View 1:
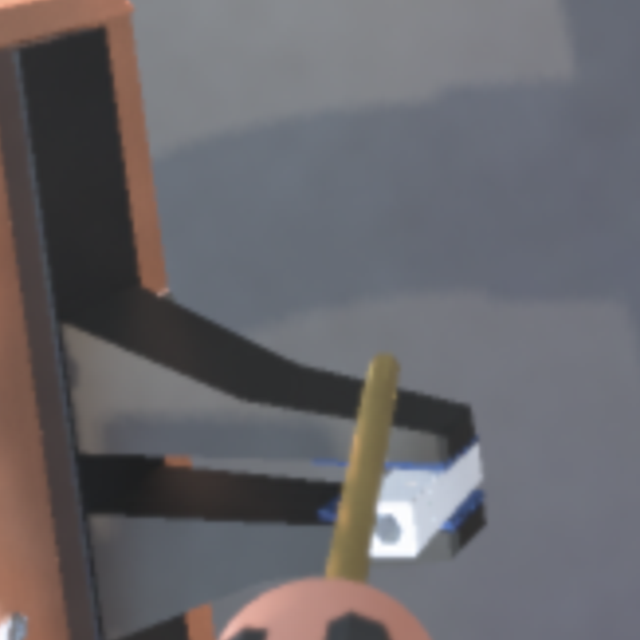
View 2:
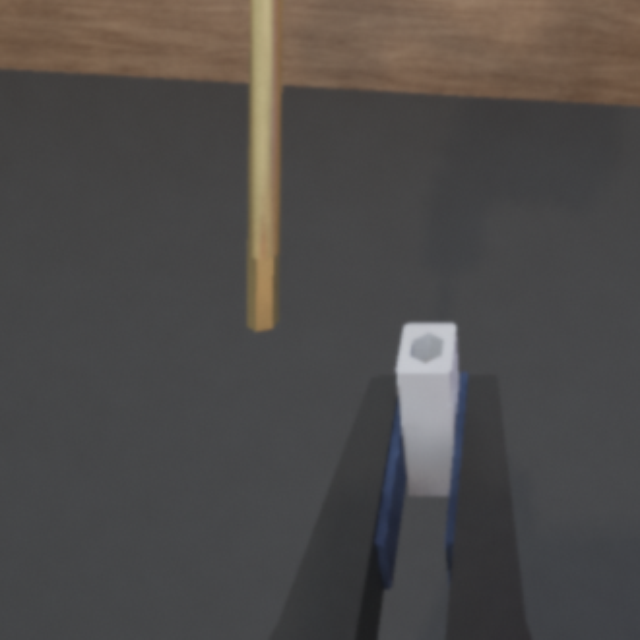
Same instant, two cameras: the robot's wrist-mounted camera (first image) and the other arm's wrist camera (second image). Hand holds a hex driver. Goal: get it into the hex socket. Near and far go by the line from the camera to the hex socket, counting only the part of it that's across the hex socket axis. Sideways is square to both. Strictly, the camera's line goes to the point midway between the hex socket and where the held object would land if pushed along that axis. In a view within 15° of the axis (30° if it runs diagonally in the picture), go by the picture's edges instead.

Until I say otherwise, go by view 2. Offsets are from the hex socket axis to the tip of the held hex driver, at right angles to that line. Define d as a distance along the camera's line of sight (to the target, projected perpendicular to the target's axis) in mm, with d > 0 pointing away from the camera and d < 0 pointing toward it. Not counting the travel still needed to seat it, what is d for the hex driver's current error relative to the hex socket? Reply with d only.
9.7

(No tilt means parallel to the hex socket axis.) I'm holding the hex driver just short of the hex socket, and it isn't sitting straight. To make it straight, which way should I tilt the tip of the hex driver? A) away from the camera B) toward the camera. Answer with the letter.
A

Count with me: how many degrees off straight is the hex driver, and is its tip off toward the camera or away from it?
20 degrees, toward the camera.

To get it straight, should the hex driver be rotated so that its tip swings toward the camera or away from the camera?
Away from the camera

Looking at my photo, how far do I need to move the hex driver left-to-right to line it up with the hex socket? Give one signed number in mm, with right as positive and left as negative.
+20.4 mm

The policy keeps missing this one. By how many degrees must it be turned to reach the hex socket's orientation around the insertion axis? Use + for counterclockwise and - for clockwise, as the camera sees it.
7°

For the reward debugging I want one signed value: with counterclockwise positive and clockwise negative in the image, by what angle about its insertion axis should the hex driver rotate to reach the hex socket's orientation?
7°

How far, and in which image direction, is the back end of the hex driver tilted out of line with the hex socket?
8° to the right

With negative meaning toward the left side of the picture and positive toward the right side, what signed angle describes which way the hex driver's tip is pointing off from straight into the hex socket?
-8°

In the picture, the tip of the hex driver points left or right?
left
